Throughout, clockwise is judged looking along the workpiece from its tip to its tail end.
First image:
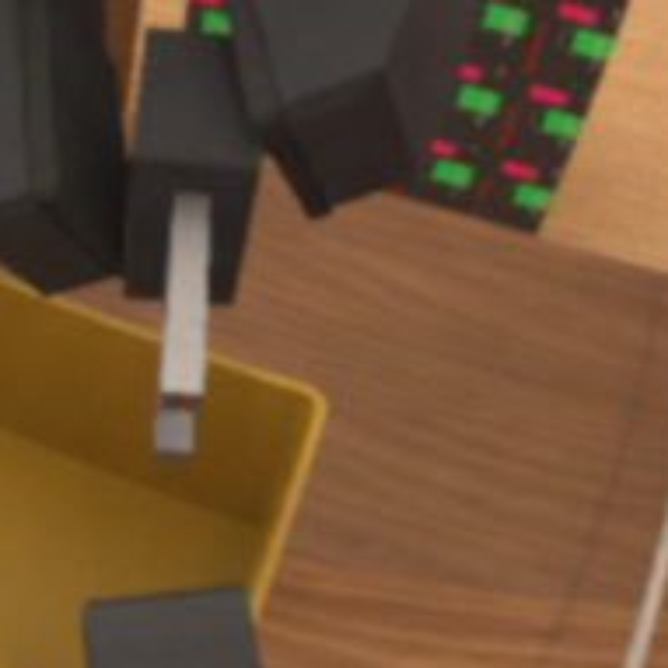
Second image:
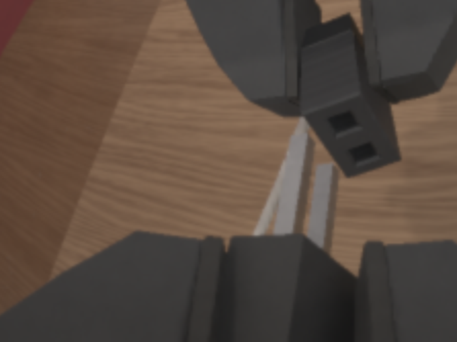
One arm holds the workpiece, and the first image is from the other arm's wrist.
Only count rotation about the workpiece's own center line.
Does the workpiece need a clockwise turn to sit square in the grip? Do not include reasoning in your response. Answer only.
No

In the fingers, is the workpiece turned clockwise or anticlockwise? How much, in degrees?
27° clockwise

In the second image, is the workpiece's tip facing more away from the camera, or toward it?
Away
